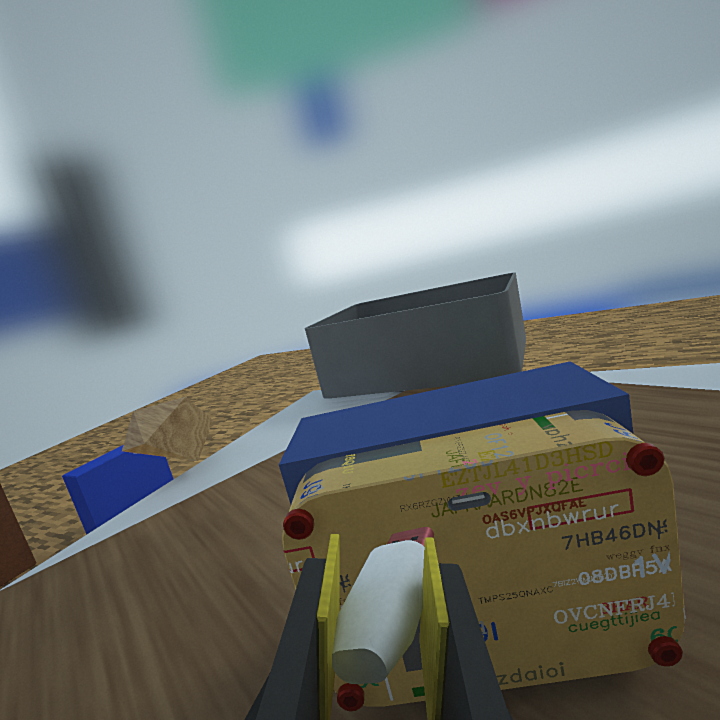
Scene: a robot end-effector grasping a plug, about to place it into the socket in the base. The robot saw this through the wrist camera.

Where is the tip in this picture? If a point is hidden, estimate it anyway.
(412, 535)

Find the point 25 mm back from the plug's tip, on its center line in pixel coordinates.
(363, 653)

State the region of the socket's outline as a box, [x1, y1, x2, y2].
[447, 491, 490, 510]

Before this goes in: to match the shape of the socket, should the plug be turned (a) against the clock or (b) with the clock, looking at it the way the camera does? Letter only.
b

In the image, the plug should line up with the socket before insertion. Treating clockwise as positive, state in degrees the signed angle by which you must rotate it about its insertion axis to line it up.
+12°

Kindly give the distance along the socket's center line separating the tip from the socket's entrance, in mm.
14.4 mm

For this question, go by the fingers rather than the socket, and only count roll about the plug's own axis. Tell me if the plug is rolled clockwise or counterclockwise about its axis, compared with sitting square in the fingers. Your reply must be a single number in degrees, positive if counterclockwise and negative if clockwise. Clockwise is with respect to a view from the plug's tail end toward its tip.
27

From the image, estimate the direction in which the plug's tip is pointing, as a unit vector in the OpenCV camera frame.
[0.35, -0.22, 0.91]

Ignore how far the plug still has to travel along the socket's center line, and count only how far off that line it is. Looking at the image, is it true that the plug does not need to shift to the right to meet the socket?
No

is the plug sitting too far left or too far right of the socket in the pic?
too far left

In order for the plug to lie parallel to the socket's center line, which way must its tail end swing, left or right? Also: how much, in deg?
Right, 17°

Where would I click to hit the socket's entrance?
(469, 501)

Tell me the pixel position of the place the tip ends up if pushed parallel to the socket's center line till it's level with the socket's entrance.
(407, 492)

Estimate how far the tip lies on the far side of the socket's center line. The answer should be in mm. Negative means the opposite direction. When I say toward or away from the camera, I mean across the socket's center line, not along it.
-4.7

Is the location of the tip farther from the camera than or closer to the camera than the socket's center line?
Closer
